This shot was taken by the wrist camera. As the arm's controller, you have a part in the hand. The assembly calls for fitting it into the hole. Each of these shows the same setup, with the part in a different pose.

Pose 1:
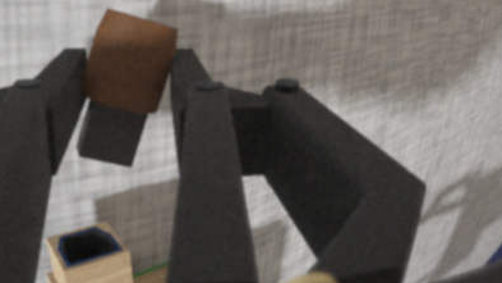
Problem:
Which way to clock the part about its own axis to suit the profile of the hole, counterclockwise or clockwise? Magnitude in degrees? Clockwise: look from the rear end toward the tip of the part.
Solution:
15° counterclockwise
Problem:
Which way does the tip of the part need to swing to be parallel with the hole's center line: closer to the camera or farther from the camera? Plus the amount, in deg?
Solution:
7° farther
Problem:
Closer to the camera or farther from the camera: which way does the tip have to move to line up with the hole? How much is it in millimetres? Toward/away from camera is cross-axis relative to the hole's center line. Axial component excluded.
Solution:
2.0 mm closer

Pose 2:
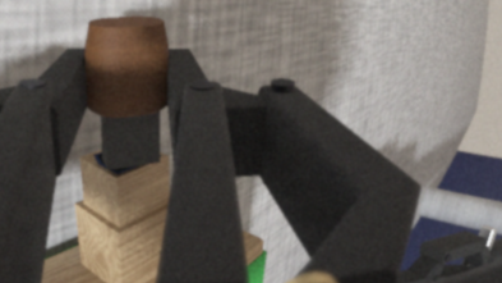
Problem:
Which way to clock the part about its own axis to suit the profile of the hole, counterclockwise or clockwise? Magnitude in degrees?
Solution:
25° counterclockwise
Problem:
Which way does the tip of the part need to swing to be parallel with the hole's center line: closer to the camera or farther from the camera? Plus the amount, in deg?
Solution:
1° closer
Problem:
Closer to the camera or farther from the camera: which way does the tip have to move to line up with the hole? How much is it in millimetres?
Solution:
6.6 mm farther

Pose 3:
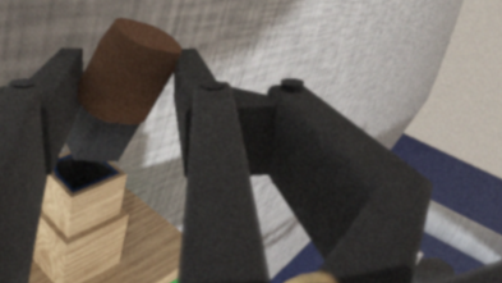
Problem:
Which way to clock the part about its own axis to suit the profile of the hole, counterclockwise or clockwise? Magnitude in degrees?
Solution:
15° counterclockwise
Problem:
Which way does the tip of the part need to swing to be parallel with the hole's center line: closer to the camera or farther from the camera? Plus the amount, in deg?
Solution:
0°
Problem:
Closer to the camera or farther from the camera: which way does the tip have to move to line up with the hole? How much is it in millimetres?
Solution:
1.8 mm closer

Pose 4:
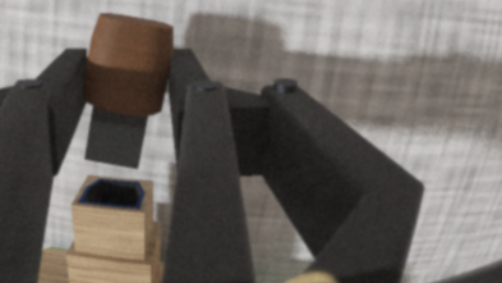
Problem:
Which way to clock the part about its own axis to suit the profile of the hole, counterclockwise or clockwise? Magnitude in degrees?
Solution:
8° clockwise
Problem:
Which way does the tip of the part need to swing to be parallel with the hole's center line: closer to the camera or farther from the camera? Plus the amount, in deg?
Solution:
3° farther
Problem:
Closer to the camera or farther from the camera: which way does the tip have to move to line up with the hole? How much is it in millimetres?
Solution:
2.3 mm closer

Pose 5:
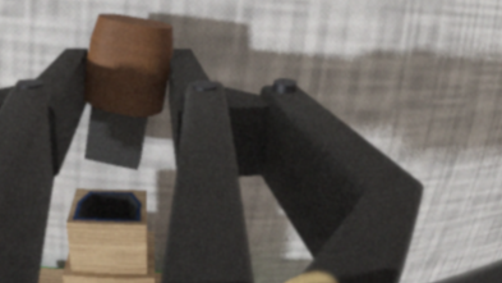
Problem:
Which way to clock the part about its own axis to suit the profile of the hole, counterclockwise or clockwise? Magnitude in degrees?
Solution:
7° counterclockwise
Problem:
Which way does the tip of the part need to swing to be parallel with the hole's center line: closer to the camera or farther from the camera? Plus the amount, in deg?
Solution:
1° farther
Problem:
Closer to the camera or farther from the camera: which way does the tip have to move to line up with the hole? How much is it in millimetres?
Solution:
10.4 mm closer

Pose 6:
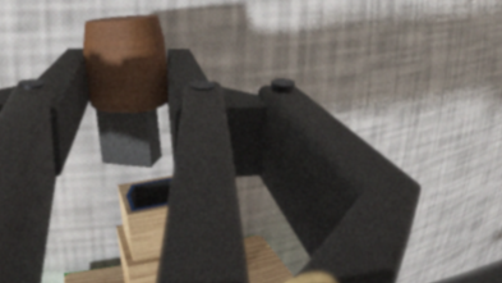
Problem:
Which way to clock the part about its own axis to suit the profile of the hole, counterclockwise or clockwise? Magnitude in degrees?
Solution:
35° counterclockwise
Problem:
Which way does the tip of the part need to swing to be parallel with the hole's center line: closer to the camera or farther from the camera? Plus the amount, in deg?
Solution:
5° farther
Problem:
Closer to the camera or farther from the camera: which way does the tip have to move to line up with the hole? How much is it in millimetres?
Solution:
0.2 mm farther
